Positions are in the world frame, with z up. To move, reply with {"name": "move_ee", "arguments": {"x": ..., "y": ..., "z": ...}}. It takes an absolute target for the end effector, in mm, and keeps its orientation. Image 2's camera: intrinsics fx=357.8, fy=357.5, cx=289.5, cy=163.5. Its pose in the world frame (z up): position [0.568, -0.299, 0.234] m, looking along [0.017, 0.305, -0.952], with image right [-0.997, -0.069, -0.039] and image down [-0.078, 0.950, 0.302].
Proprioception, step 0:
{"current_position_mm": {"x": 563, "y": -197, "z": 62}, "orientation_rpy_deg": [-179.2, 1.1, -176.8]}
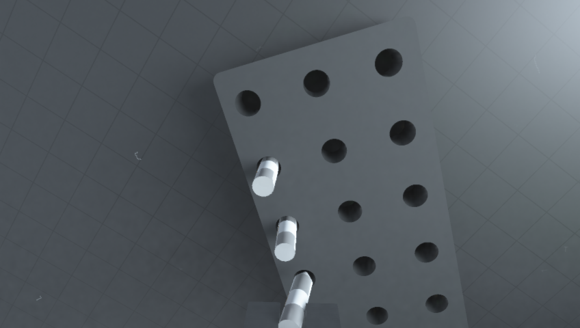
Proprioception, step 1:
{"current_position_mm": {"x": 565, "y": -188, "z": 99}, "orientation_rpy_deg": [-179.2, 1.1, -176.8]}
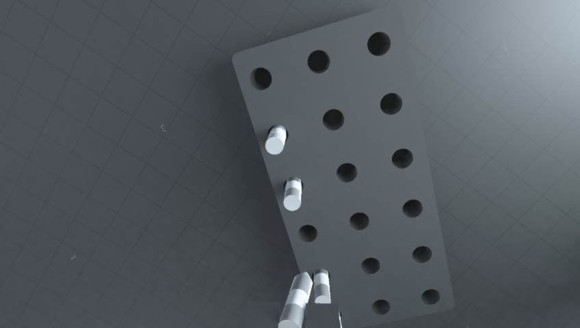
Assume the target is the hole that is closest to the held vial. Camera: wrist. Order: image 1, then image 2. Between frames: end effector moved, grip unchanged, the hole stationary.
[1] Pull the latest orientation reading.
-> [-179.2, 1.1, -176.8]

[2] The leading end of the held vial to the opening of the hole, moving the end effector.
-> {"name": "move_ee", "arguments": {"x": 563, "y": -188, "z": 54}}

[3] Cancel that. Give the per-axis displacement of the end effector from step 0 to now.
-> {"x": 2, "y": 9, "z": 37}
